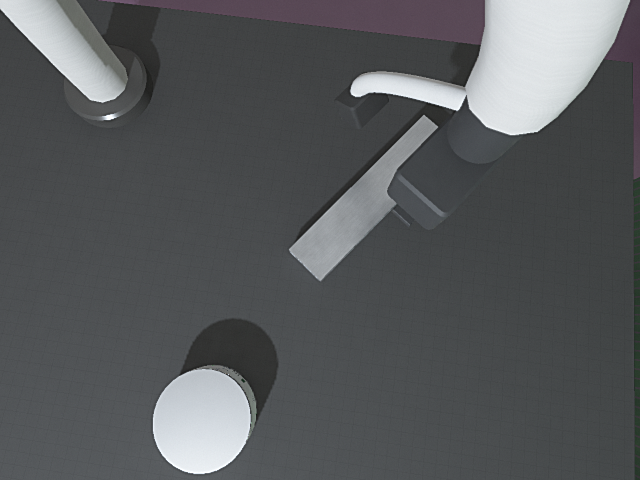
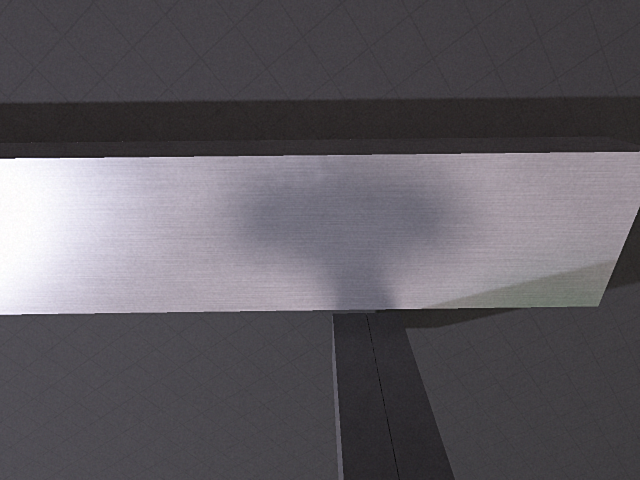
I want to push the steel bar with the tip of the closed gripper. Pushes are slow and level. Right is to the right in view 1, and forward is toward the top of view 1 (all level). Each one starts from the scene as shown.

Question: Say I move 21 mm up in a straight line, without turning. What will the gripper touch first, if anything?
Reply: Nothing

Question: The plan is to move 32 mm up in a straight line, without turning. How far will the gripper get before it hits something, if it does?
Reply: All the way

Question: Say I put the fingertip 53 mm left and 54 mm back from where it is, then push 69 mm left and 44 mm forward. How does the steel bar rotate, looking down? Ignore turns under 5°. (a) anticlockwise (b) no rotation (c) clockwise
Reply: c
